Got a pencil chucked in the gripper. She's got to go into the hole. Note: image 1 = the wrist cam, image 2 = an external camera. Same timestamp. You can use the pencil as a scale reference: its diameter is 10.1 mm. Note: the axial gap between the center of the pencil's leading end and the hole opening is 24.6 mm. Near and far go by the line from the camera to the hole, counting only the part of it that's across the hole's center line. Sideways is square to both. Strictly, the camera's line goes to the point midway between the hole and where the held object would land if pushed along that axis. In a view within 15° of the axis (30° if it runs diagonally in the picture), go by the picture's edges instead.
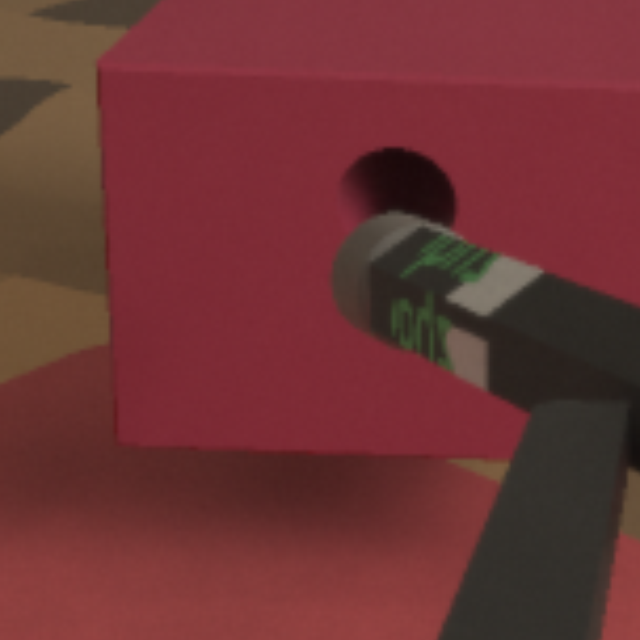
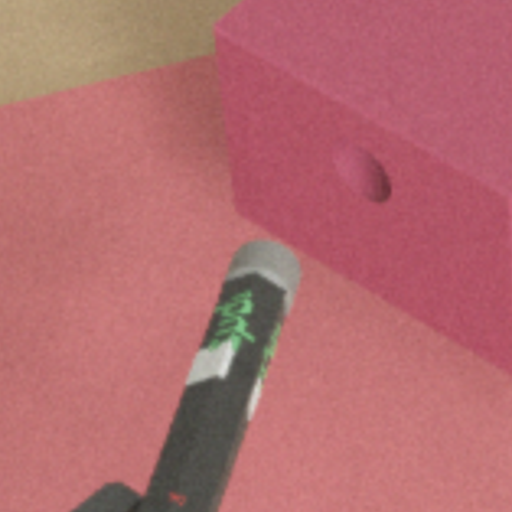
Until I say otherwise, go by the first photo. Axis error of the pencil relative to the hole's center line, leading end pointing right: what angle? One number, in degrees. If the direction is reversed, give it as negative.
-20
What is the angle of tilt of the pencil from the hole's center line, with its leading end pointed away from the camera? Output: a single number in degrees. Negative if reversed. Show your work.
Leading end at x=387, y=273
30 mm back along its center line: x=528, y=336
If it were straight, that would be at x=298, y=458
The difference has a component of 169.6 px towards the camera
At about 13.3 px/mm, that's 169.6 / 13.3 = 12.8 mm
Its tail end leans asin(12.8 / 30) = 25° that way, so its leading end points away from the camera
=> 25
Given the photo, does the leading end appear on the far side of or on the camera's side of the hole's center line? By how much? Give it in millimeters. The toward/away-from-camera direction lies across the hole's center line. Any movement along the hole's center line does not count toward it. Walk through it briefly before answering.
The first photo: leading end at x=387, y=273, hole at x=396, y=204
The second photo: leading end at x=267, y=265, hole at x=361, y=171
Let g be the gap along the axis, d the offset away from the first photo's camera, and s the offset to the right in the first photo
s ≈ 2.0 mm
In the first photo it looks 5.3 mm out along the axis: 0.42 g + 0.91 d - 0.01 s = 5.3
In the second photo it looks 18.5 mm out along the axis: 0.87 g + 0.49 d - 0.08 s = 18.5
Solving: g = 24.5 mm, d = -5.5 mm
=> Camera's side, 5.5 mm
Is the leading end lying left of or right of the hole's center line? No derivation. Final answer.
Right
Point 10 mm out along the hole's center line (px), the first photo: x=374, y=246
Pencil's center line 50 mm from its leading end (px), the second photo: x=189, y=482
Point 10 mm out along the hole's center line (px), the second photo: x=315, y=211
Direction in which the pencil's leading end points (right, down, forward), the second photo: [0.13, -0.48, 0.87]
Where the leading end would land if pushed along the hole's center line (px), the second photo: x=381, y=163
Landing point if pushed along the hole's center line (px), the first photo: x=440, y=163
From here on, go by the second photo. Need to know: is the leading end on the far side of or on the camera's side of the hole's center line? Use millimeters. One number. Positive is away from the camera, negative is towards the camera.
-5.8
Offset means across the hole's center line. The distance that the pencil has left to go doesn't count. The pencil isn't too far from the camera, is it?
No, it isn't.
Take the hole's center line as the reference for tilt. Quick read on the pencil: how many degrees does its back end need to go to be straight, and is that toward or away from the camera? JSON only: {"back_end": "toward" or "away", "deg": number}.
{"back_end": "away", "deg": 30}
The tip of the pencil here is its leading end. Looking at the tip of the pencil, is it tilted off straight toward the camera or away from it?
Away
